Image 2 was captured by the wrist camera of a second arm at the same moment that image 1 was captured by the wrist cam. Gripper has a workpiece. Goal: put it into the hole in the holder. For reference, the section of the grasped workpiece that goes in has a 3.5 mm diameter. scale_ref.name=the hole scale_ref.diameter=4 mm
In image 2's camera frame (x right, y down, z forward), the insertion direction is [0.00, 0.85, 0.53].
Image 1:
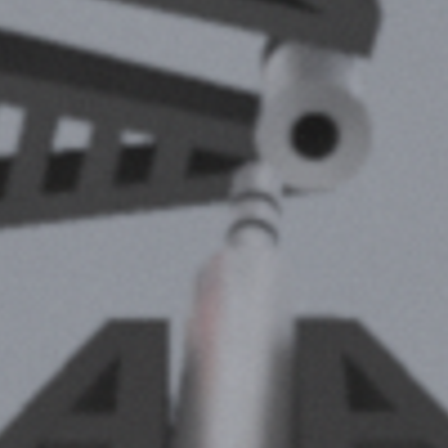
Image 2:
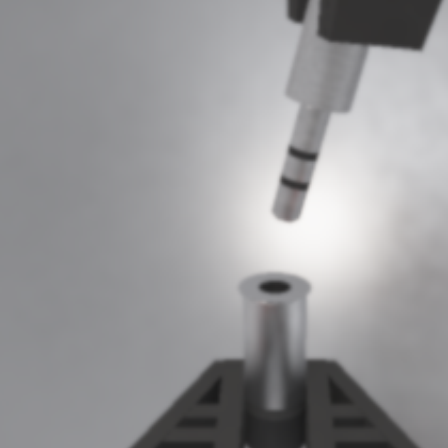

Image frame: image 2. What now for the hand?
Tilt the workpiece's rear end 14 degrees left, pivoting on its tip. Move the workpiece 1 mm left and 4 mm to the far side. Then push it straight in.
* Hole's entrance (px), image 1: (314, 136)
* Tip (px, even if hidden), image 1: (257, 179)
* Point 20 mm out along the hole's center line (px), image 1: (323, 223)
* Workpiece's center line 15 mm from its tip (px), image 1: (246, 302)
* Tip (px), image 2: (284, 218)
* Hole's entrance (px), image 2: (274, 287)
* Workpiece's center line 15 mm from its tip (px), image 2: (320, 92)
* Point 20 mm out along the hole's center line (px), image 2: (274, 126)
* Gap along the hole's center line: 10 mm
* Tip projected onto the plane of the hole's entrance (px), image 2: (284, 302)
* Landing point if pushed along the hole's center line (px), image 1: (257, 136)
